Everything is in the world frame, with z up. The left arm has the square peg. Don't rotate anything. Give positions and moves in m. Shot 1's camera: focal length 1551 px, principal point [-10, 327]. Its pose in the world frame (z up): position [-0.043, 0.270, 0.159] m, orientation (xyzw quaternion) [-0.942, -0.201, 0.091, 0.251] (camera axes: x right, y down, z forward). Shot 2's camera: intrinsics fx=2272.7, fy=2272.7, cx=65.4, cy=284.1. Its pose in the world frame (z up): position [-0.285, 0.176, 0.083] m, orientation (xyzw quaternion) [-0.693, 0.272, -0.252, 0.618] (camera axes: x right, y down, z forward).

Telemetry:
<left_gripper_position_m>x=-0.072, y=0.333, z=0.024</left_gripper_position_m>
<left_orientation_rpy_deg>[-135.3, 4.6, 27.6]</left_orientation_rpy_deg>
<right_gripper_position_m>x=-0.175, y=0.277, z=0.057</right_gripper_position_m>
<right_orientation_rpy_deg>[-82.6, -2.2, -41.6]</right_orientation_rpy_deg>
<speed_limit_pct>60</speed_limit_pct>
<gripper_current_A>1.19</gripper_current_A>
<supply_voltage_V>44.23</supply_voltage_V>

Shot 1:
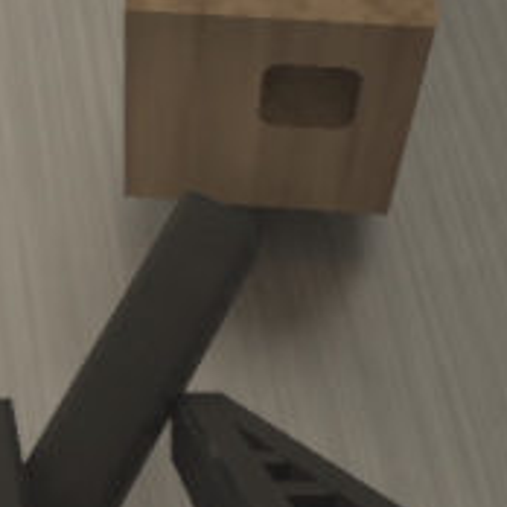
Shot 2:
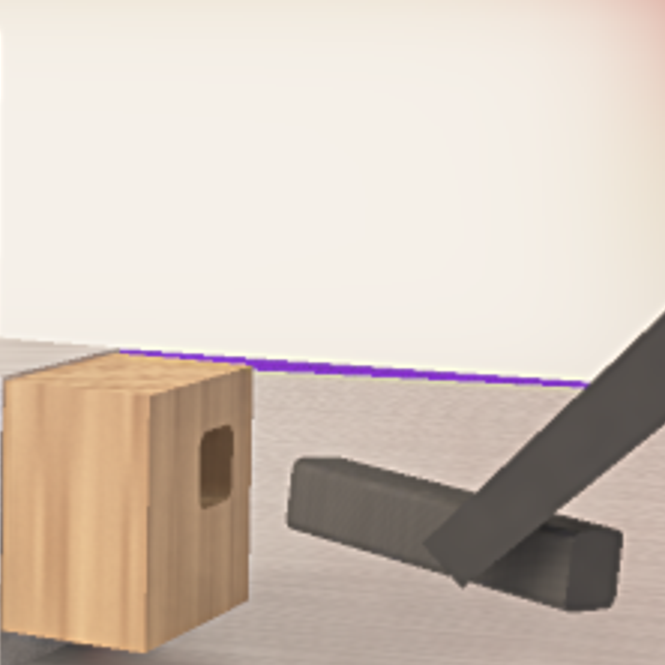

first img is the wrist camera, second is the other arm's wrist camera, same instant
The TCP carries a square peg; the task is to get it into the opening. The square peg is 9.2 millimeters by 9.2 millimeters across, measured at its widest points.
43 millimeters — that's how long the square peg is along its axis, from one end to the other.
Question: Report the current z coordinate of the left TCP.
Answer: 0.024

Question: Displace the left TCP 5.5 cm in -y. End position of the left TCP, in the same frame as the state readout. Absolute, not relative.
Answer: x=-0.072, y=0.278, z=0.024
